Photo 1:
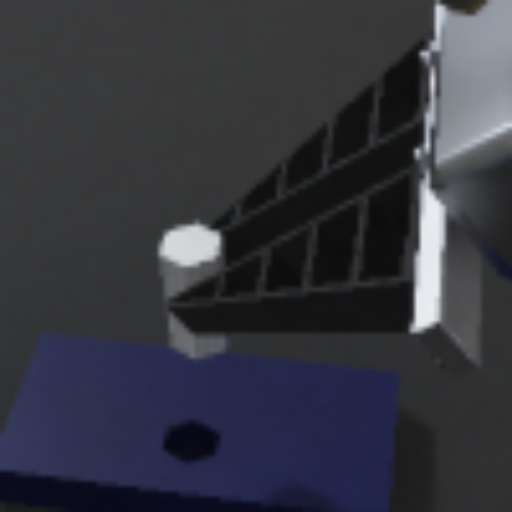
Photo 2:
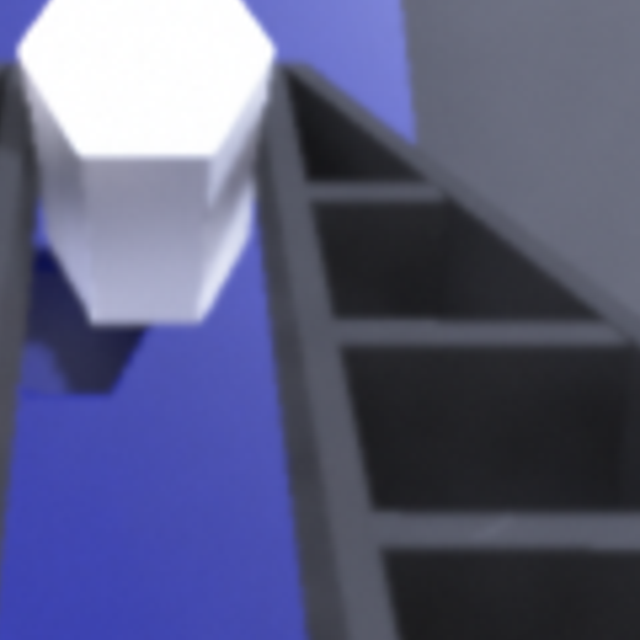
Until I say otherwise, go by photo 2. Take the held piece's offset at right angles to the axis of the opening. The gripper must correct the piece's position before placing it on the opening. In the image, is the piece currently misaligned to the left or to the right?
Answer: To the right
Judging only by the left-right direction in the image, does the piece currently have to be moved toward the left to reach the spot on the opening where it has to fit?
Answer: Yes
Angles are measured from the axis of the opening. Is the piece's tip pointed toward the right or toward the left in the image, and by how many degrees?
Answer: Toward the right, 4.2°
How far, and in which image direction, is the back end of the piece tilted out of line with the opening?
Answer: 4.2° to the left
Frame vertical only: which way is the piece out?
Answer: Toward the bottom
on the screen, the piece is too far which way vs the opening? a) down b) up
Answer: a
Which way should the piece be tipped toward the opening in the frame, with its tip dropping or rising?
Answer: rising
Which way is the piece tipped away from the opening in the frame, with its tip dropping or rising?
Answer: dropping
